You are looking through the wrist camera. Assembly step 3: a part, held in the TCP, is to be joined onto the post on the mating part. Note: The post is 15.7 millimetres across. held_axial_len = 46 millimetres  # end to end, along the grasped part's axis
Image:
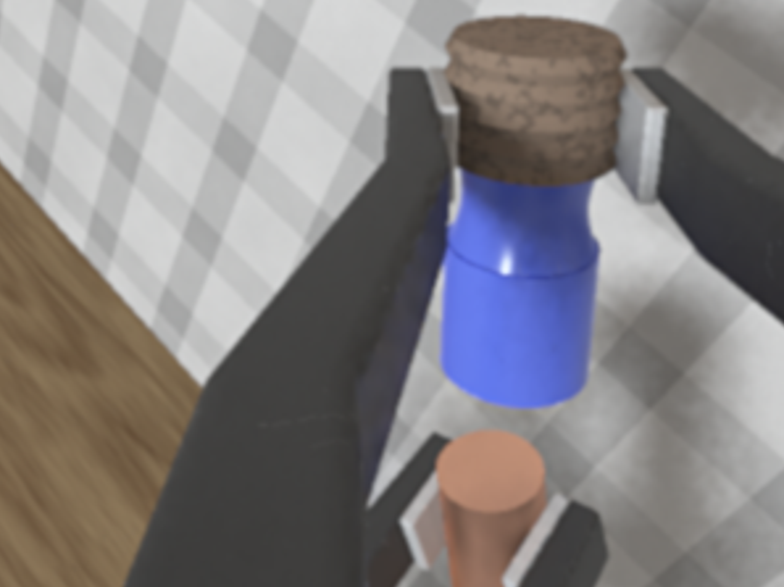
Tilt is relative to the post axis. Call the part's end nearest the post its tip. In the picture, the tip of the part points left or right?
left
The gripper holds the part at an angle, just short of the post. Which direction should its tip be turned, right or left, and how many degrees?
Right, 8 degrees
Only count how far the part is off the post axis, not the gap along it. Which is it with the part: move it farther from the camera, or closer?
Move it farther from the camera, 2.9 mm.
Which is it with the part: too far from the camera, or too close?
Too close to the camera, 2.9 mm.
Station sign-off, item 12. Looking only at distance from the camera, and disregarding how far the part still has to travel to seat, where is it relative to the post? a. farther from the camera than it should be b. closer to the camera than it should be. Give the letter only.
b
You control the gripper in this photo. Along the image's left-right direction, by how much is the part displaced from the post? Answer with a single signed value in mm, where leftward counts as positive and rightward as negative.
-4.7 mm
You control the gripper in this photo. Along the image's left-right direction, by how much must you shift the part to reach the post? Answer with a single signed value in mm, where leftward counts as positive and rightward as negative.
+4.7 mm
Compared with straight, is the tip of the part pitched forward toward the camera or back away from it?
The tip is pitched forward toward the camera.
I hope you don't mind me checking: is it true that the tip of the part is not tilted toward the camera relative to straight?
No
